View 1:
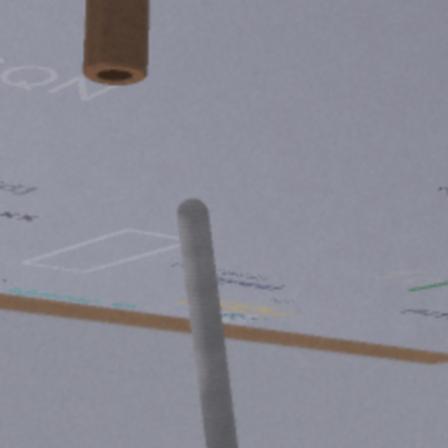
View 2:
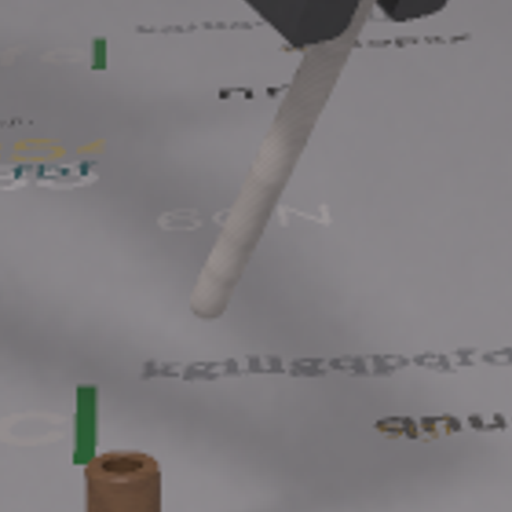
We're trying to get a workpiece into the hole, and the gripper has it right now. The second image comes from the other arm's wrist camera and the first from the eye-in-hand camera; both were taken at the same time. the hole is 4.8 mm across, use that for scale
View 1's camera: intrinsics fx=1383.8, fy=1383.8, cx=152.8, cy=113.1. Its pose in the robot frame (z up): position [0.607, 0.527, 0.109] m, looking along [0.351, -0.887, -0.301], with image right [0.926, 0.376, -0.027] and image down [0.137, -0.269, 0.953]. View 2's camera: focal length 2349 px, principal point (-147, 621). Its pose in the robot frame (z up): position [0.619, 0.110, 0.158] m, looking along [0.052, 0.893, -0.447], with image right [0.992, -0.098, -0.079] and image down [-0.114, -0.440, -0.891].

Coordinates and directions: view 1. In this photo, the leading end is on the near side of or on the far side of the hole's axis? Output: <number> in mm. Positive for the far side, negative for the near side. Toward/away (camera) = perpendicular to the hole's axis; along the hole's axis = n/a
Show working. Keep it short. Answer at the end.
View 1: leading end at (190, 199), hole at (115, 76)
View 2: leading end at (201, 315), hole at (122, 464)
Let g be the gap along the axis, d the offset away from view 1's camera, and s the offset to the right in view 1
s ≈ 10.5 mm
In view 1 it looks 15.8 mm out along the axis: 0.95 g + 0.33 d - 0.01 s = 15.8
In view 2 it looks 16.8 mm out along the axis: 0.92 g - 0.33 d + 0.21 s = 16.8
Solving: g = 16.3 mm, d = 1.2 mm
Answer: 1.2
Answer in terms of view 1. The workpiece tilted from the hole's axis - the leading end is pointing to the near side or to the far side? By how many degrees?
26 degrees to the near side
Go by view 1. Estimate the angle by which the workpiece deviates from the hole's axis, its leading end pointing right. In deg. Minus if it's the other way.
-9
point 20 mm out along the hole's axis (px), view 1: (109, 221)
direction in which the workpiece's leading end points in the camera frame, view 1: [-0.13, -0.98, -0.15]
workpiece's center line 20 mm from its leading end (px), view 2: (268, 176)
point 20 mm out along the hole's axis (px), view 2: (117, 301)
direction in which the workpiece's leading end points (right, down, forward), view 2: [-0.26, 0.67, 0.69]
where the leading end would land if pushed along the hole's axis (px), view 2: (203, 446)
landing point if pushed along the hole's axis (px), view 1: (193, 81)
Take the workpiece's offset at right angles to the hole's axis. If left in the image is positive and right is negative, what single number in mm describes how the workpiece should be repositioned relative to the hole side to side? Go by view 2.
+9.5 mm
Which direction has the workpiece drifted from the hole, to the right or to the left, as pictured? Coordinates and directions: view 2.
It has drifted to the right.
